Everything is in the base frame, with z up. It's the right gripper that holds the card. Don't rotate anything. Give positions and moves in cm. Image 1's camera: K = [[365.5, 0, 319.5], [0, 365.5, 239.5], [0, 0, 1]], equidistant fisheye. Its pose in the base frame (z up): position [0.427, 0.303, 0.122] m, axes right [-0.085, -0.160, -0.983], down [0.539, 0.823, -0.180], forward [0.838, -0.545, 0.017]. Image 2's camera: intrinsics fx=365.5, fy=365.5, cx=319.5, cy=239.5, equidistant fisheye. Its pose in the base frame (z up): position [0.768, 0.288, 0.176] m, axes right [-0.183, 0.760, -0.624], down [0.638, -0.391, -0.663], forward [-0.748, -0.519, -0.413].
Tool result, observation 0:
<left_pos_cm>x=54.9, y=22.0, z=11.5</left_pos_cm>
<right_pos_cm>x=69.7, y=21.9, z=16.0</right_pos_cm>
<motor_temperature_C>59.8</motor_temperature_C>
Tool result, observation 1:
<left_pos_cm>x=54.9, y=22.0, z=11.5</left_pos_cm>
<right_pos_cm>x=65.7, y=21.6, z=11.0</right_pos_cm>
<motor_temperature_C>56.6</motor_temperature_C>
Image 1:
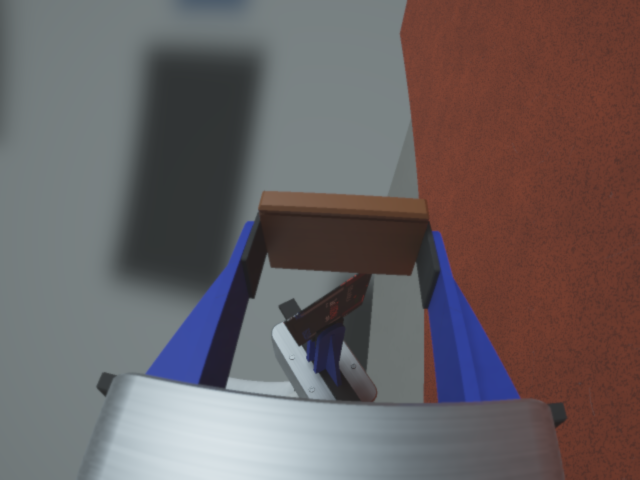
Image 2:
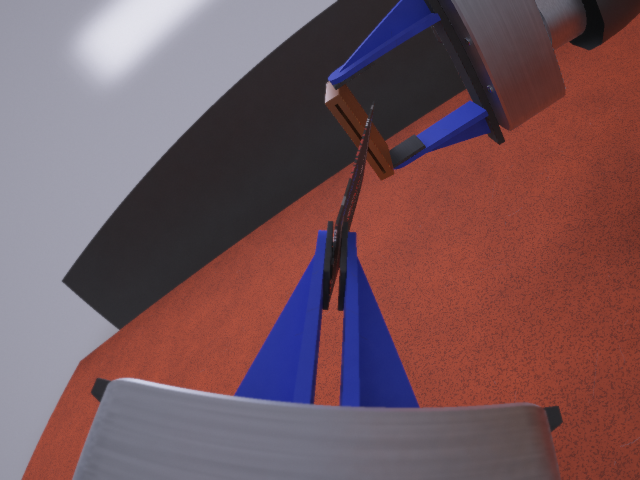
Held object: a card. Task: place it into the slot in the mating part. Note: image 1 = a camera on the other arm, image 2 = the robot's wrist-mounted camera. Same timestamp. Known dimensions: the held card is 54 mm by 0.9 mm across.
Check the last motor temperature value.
56.6 C
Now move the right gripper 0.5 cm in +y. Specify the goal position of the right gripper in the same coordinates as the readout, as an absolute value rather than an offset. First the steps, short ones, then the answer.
Now at x=65.7, y=21.6, z=11.0
Move by x=0.0, y=0.5, z=0.0
x: 65.7 + 0.0 = 65.7
y: 21.6 + 0.5 = 22.1
z: 11.0 + 0.0 = 11.0
Final answer: x=65.7, y=22.1, z=11.0
